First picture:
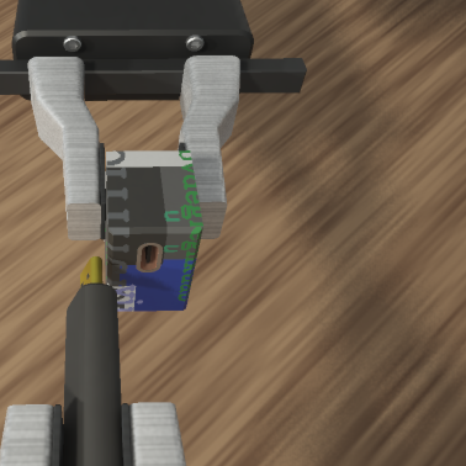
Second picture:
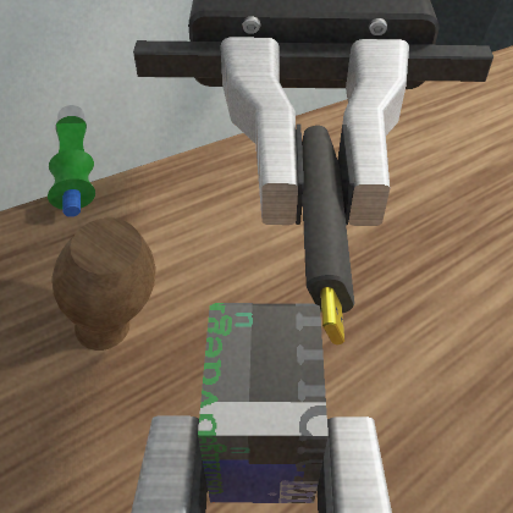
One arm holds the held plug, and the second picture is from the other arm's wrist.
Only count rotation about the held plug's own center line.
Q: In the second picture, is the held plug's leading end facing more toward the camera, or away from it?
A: toward
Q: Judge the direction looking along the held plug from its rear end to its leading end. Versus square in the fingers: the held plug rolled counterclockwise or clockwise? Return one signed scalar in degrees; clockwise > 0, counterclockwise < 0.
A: 19
